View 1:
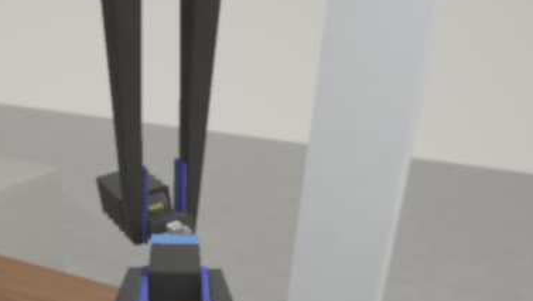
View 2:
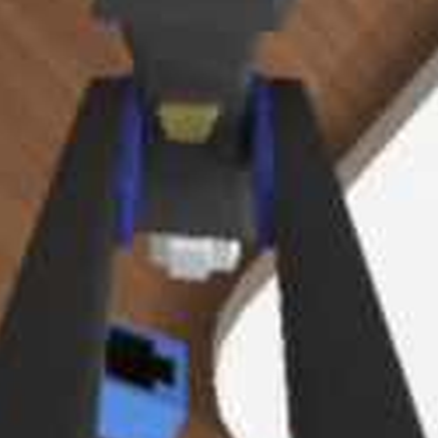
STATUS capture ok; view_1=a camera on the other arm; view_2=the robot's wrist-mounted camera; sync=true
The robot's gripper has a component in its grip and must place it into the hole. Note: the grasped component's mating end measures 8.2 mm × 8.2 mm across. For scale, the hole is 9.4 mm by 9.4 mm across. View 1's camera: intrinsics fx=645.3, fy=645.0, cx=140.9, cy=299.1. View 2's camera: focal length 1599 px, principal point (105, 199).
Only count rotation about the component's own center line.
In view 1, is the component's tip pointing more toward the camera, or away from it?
toward
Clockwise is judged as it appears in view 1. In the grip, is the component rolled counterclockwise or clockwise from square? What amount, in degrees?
counterclockwise, 10 degrees
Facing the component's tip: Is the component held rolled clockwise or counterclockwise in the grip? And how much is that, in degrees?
counterclockwise, 10 degrees
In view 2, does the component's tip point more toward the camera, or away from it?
away
